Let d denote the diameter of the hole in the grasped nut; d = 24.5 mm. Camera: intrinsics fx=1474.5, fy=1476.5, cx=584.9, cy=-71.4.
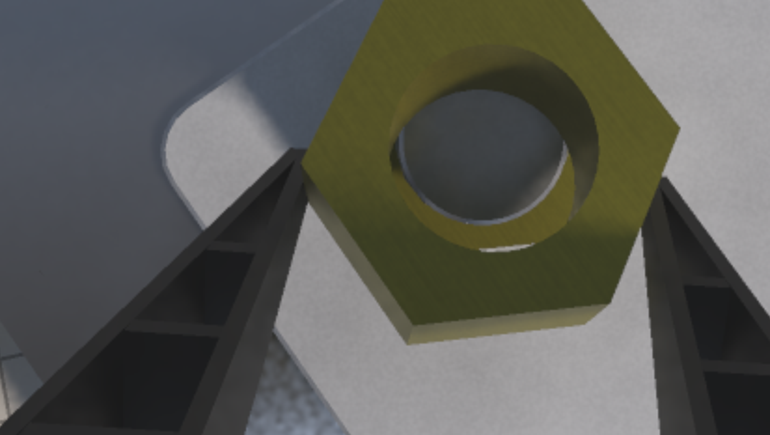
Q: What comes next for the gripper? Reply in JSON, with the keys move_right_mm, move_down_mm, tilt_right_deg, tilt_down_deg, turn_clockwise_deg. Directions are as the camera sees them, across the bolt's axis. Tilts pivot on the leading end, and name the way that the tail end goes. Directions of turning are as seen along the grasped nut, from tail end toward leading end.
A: {"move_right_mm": 0.5, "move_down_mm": -4.9, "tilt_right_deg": -4, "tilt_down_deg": 16, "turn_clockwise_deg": 0}
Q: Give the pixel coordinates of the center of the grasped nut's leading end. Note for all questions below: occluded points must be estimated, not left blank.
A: (480, 182)
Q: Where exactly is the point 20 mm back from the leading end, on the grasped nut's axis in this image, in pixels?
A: (494, 146)
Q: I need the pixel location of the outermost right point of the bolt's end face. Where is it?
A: (563, 138)
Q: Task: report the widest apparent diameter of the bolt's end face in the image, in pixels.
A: 162 px
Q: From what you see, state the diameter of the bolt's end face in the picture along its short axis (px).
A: 159 px
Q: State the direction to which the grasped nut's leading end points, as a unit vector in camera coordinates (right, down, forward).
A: [-0.15, 0.37, 0.92]
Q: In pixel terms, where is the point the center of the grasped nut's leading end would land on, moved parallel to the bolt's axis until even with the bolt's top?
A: (479, 176)
